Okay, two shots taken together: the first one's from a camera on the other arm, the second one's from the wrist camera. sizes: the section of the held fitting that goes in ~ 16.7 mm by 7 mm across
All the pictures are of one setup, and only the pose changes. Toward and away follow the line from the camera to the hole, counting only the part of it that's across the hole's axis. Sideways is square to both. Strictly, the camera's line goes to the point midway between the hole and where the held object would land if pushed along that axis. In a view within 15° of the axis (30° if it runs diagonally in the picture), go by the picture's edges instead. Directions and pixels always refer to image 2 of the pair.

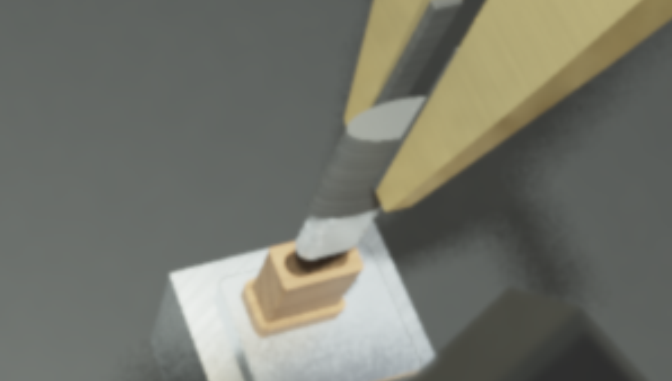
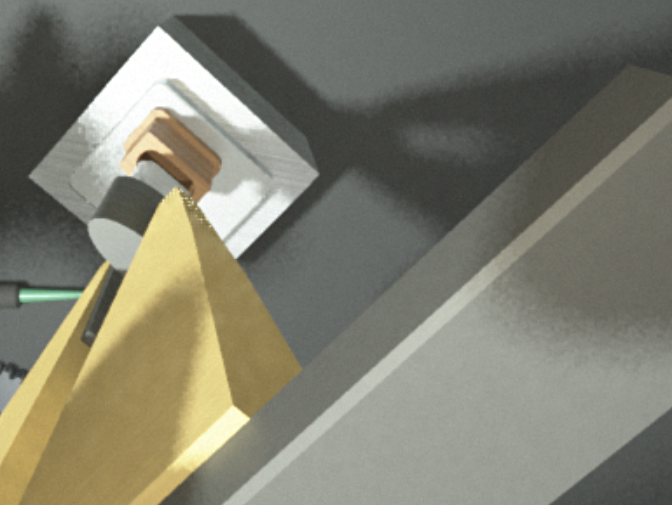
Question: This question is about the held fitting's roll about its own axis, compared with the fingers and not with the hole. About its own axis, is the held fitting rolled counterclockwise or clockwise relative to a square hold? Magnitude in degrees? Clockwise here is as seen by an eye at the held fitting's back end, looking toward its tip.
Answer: 0.0°
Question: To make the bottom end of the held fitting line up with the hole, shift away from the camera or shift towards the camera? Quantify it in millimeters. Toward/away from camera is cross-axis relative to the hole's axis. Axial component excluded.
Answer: 0.0 mm
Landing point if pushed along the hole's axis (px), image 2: [165, 176]

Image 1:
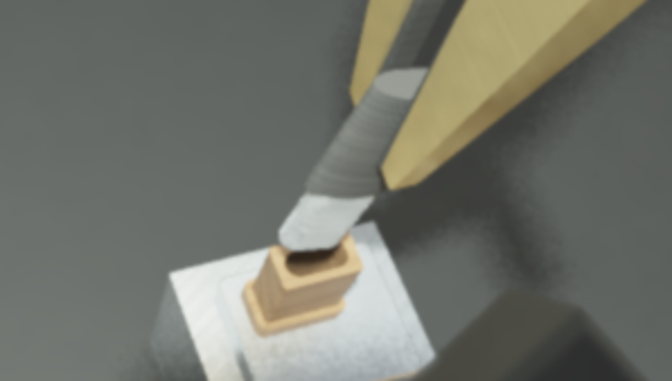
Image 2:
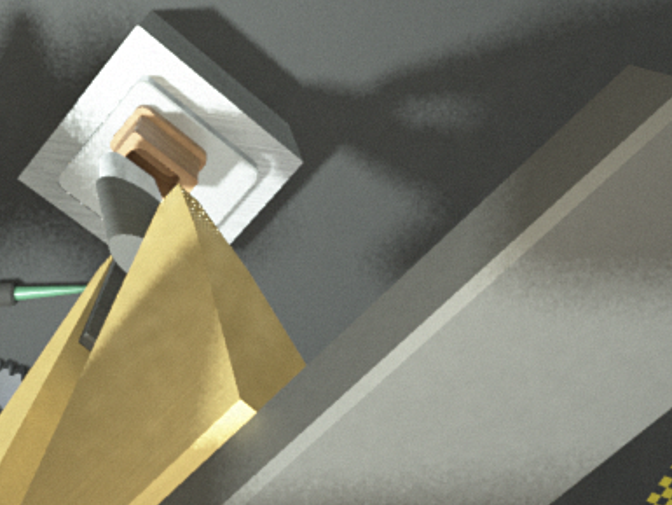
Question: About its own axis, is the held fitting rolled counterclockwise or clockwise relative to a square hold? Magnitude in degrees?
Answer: Clockwise, 0.6°
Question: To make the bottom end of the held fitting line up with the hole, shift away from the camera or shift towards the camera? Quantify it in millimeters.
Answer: Away, 2.3 mm
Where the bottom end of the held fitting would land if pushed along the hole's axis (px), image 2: [132, 159]

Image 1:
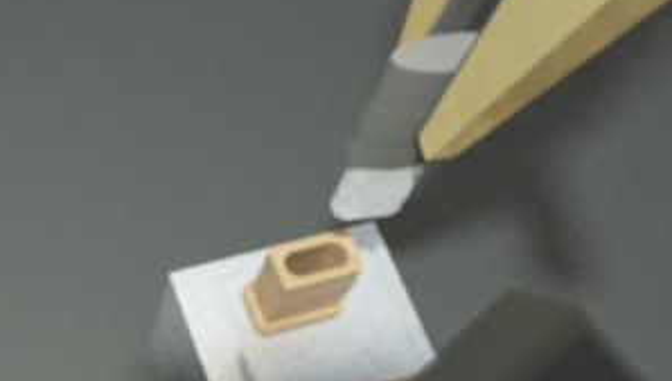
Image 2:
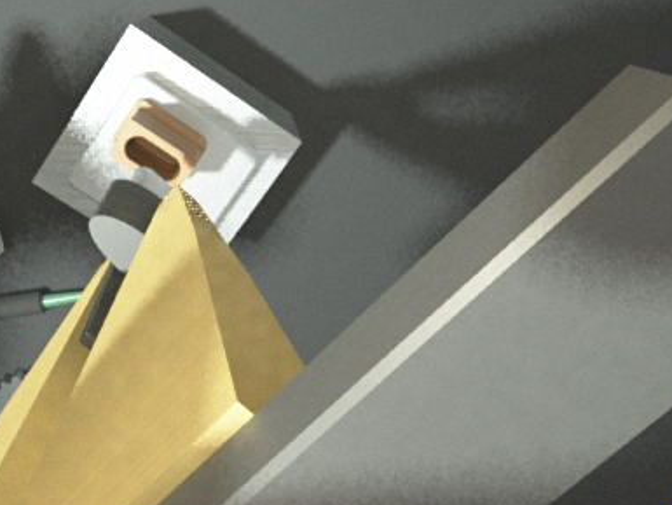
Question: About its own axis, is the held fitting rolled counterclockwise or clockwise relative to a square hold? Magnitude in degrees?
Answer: 0.0°
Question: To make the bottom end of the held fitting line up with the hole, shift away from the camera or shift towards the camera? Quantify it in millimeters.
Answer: Towards, 1.2 mm
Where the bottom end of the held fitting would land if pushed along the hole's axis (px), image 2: [166, 168]
